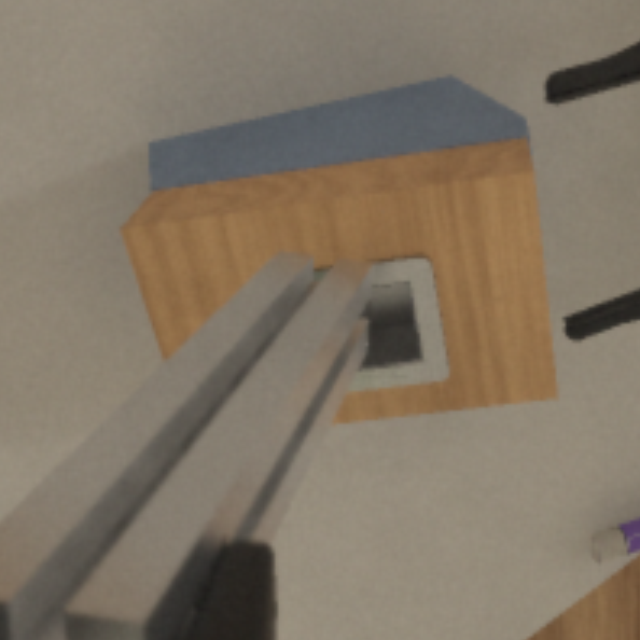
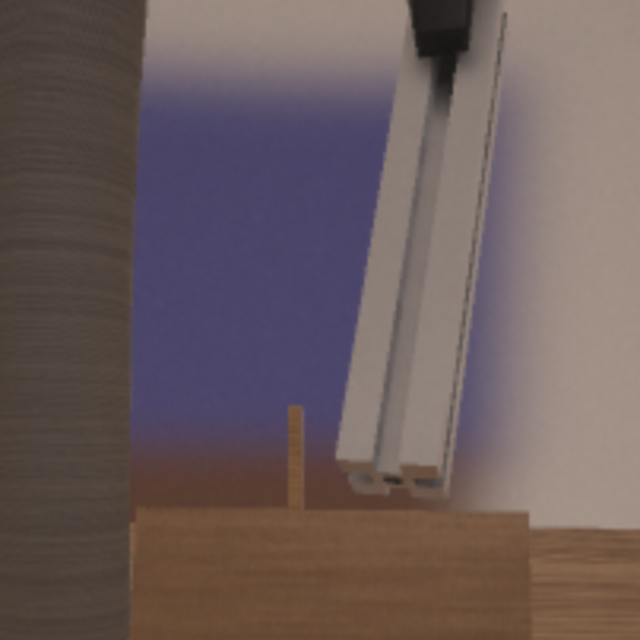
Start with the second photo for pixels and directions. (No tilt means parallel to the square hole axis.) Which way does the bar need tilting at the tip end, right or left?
Right
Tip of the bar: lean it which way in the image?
Right
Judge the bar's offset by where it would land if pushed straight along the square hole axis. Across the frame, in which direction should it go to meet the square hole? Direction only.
left
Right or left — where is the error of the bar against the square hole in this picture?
Right
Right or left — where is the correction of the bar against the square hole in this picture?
Left
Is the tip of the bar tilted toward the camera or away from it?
toward
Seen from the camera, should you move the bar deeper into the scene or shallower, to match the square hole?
Shallower
